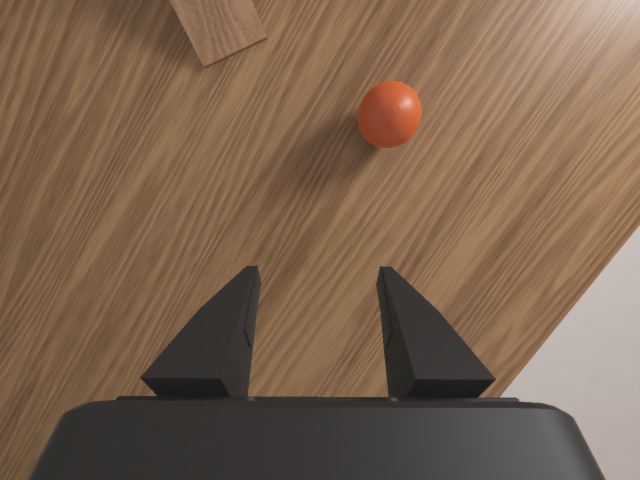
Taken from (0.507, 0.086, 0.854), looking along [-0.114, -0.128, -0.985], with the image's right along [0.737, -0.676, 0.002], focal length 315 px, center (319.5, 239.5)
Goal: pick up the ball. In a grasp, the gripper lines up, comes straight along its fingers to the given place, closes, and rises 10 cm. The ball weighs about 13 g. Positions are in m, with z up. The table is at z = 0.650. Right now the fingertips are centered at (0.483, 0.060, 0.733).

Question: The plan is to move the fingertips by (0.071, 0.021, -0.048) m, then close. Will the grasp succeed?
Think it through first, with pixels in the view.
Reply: Open fingertips: (347, 129) and (438, 129)
Their height above the table: 0.035 m
Way in: clear.
Between the pads: nothing. They close 0.003 m short of it.
Answer: No
